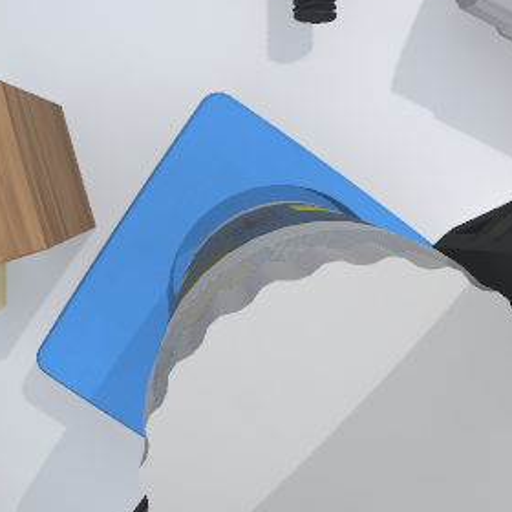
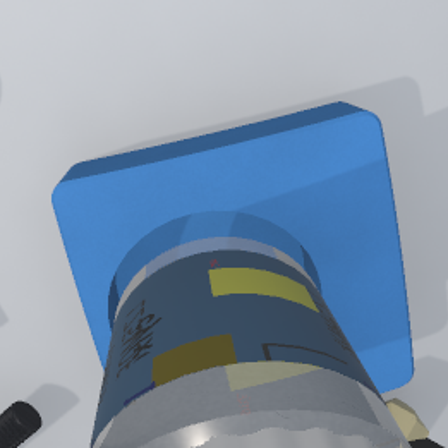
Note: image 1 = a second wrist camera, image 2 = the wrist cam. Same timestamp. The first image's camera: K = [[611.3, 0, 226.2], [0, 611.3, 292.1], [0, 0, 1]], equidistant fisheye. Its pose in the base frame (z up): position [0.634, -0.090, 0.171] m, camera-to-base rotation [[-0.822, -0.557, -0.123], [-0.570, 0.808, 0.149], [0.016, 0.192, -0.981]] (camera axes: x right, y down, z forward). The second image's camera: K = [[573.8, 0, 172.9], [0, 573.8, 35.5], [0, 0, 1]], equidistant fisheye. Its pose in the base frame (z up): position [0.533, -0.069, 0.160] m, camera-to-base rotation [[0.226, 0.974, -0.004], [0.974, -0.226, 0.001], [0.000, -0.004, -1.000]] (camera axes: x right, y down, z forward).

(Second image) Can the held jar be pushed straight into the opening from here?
Yes. It's lined up and straight, so slide it straight in.
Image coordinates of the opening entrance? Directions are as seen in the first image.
[280, 298]
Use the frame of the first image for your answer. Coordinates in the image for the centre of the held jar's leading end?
[287, 309]
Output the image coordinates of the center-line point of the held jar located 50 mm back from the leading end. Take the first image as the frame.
[321, 383]
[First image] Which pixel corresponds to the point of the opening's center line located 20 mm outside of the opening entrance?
[289, 316]
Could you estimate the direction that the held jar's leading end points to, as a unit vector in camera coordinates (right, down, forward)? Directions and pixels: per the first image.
[-0.01, -0.20, 0.98]
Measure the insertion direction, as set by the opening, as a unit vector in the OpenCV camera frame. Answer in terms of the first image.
[-0.02, -0.19, 0.98]
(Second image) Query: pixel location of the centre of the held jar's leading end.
[219, 328]
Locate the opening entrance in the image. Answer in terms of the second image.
[216, 311]
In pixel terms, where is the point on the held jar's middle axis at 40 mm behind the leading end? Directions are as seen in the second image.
[236, 429]
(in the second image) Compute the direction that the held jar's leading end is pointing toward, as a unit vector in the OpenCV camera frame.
[-0.01, 0.00, 1.00]
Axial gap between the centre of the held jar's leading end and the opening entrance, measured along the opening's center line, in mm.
10.9 mm
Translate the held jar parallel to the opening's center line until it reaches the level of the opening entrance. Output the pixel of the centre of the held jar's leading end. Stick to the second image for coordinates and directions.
[216, 308]
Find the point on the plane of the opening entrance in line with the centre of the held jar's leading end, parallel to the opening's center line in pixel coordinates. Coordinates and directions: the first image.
[282, 300]
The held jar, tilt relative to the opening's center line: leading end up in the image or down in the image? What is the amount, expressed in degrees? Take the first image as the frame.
up, 0.3°
